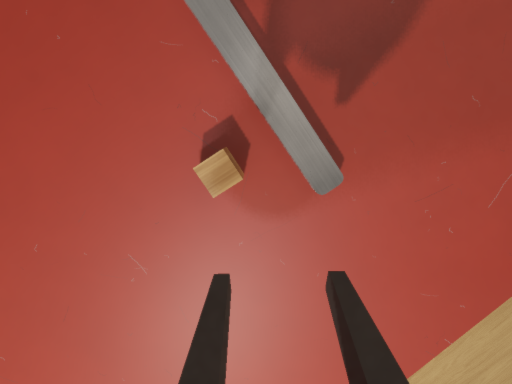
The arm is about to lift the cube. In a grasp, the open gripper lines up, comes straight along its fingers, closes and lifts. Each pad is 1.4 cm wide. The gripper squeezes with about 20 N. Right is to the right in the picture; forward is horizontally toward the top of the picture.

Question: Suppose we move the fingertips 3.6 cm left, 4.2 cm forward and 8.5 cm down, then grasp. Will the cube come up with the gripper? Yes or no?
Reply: Yes

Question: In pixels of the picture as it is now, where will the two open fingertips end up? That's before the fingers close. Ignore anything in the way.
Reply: (190, 167) and (250, 166)

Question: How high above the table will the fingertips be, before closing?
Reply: 1.3 cm

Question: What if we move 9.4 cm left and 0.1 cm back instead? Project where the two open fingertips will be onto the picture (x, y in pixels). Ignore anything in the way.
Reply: (29, 284) and (125, 282)

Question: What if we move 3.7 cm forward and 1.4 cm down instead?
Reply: (231, 196) and (323, 194)

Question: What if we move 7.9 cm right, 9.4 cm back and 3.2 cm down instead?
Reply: (357, 383) and (426, 382)

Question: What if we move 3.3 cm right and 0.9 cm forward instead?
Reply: (302, 263) and (400, 261)
